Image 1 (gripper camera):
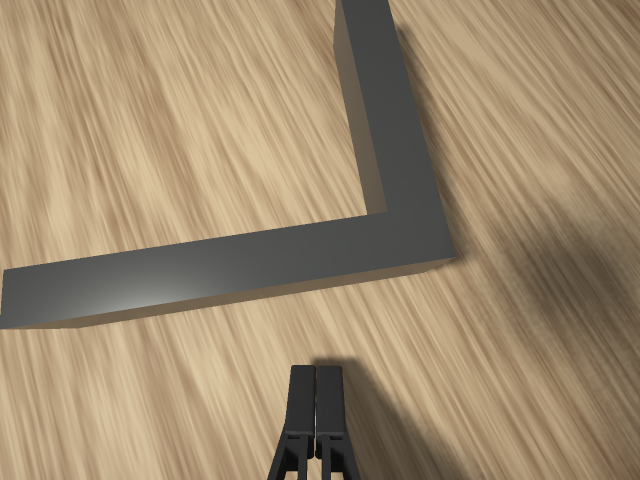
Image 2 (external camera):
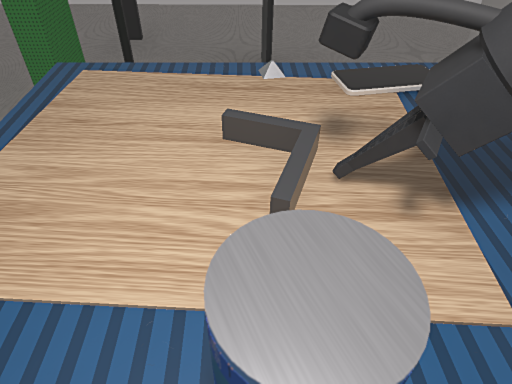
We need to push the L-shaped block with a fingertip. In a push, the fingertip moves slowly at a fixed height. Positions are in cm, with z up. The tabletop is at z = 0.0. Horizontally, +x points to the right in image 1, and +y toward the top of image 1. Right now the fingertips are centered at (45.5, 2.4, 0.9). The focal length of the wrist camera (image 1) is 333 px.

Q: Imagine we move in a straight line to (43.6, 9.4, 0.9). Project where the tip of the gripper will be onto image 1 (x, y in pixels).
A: (263, 163)

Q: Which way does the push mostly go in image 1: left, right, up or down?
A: up

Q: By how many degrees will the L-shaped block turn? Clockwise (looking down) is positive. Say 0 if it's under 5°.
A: 20

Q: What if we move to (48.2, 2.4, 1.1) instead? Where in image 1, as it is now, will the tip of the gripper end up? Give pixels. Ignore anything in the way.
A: (407, 377)

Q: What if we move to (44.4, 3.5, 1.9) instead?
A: (276, 339)
